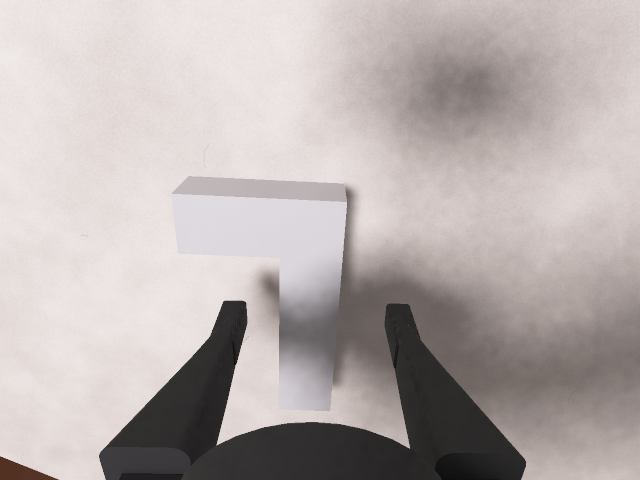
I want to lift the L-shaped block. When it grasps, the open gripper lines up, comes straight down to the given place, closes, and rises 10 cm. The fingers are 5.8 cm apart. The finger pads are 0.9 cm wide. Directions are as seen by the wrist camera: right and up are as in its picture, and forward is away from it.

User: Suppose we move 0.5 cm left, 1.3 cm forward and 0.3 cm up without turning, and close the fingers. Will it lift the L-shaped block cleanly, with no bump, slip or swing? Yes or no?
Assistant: No

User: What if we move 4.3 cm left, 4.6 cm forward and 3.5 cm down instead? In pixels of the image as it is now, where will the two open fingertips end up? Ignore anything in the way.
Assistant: (181, 363) and (290, 365)

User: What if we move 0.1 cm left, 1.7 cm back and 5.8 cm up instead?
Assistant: (236, 166) and (390, 169)

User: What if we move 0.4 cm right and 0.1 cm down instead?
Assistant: (256, 314) and (394, 317)

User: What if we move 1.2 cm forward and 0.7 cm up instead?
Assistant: (251, 292) and (380, 294)

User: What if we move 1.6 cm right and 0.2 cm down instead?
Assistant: (284, 317) and (422, 320)

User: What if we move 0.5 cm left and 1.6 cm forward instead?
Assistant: (242, 306) and (368, 308)

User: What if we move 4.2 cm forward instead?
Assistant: (261, 298) and (372, 300)
